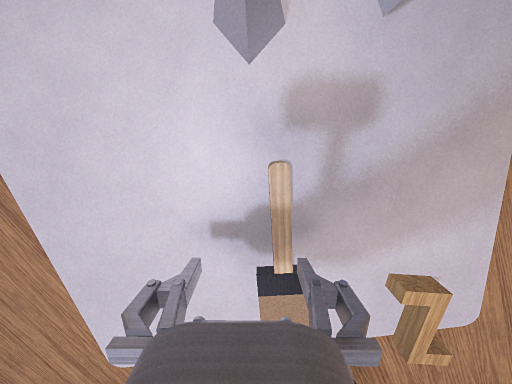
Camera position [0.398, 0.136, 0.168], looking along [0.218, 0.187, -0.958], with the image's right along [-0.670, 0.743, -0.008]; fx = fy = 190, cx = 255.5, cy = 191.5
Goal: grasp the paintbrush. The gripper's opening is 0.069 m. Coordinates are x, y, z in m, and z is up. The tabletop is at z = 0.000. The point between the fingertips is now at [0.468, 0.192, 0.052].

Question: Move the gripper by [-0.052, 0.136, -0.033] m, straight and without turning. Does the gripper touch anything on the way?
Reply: Yes.

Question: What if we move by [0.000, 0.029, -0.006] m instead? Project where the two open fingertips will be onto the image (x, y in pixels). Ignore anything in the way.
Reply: [233, 281] and [322, 281]

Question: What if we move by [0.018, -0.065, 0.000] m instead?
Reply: [108, 225] and [210, 226]
